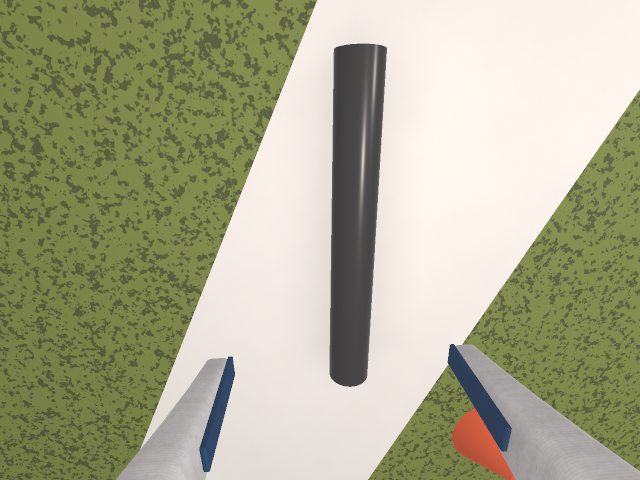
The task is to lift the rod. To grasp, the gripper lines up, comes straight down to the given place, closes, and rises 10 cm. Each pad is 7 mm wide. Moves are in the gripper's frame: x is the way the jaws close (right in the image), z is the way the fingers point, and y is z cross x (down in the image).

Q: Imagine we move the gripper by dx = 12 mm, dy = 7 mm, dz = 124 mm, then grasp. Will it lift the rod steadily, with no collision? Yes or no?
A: Yes

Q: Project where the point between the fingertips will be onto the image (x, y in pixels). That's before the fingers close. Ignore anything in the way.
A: (339, 244)

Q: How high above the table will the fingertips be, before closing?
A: 11 mm

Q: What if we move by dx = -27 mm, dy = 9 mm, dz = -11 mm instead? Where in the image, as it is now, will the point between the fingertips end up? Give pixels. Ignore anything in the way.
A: (255, 416)

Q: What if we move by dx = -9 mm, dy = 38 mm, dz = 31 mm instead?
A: (314, 385)

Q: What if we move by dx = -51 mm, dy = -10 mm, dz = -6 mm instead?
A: (167, 352)

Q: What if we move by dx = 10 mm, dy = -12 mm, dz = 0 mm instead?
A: (375, 324)
